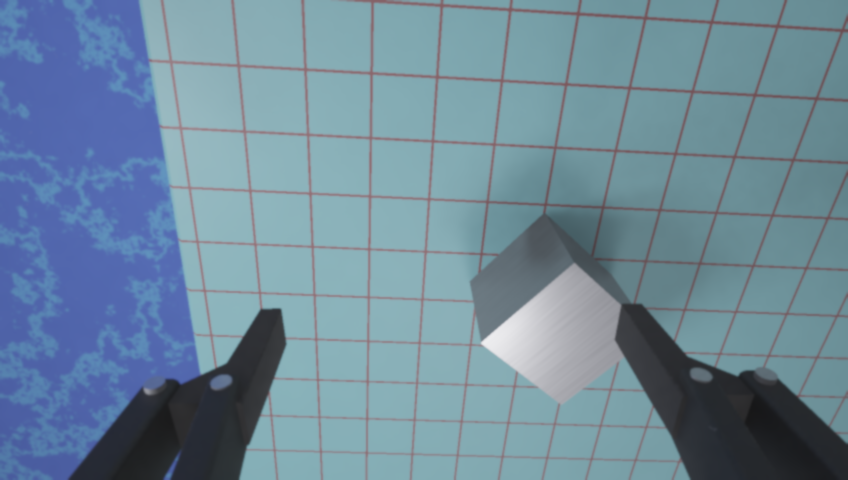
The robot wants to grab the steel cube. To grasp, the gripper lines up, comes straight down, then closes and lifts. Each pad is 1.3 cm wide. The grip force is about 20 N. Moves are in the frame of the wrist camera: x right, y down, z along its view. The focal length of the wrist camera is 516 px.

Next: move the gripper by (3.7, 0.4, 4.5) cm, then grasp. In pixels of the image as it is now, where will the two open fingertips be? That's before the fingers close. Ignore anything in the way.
(411, 318) and (668, 314)

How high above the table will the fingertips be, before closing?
3.0 cm

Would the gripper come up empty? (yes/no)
no
